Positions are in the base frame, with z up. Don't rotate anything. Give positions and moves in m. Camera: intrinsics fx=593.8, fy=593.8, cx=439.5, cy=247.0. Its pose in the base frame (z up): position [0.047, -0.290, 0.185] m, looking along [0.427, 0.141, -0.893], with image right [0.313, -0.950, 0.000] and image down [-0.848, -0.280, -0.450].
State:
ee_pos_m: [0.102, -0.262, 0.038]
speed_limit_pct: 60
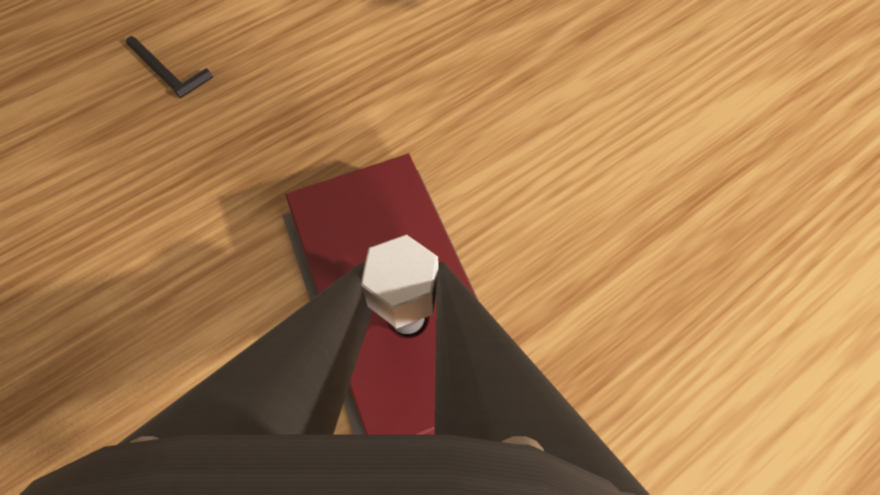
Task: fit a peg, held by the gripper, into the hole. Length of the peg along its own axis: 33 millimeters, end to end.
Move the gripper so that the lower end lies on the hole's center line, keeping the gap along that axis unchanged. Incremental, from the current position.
[0.000, 0.000, 0.000]

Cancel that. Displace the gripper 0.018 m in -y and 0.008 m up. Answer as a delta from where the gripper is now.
[0.000, -0.018, 0.008]
